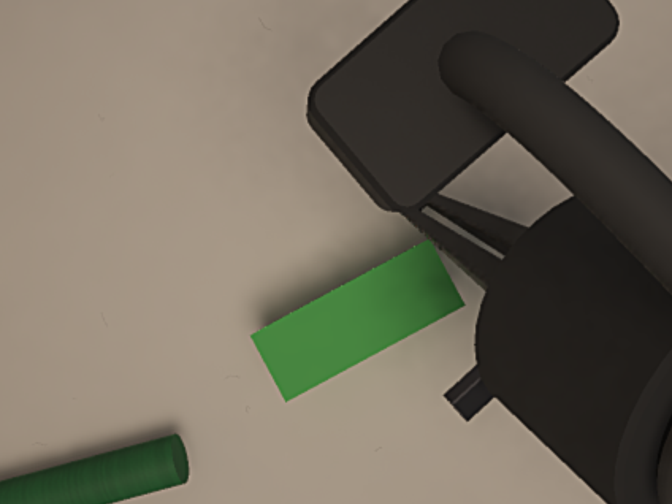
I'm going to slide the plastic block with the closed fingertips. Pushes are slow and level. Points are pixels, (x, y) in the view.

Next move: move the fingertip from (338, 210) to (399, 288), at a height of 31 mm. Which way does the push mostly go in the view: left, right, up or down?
down

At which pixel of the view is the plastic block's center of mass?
(356, 318)

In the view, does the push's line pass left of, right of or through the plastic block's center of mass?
Right of it

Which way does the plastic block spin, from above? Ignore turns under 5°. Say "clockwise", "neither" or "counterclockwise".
clockwise
